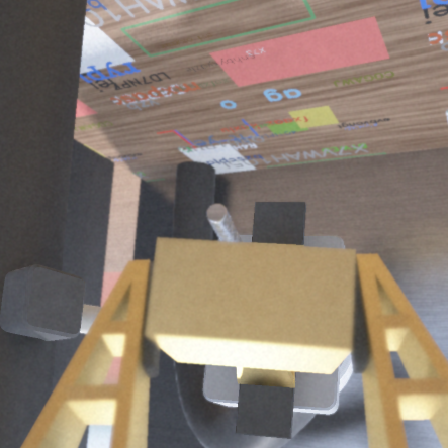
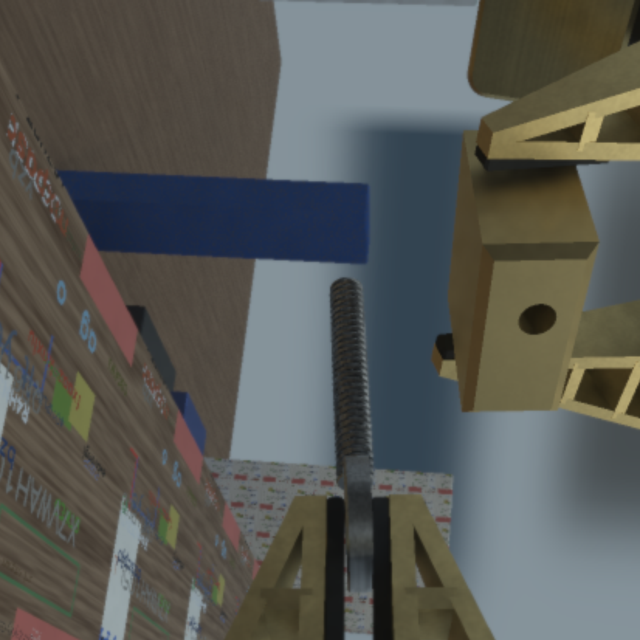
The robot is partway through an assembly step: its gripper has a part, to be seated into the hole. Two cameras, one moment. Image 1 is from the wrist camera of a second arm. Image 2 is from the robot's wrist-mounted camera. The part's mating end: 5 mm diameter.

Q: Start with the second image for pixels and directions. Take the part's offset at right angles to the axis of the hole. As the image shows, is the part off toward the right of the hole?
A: No
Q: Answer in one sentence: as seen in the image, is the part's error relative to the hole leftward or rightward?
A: Its error is leftward.
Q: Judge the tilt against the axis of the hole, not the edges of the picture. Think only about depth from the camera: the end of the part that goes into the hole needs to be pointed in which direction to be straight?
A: Away from the camera
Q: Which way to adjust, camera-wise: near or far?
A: Far.
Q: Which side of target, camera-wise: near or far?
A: Near.
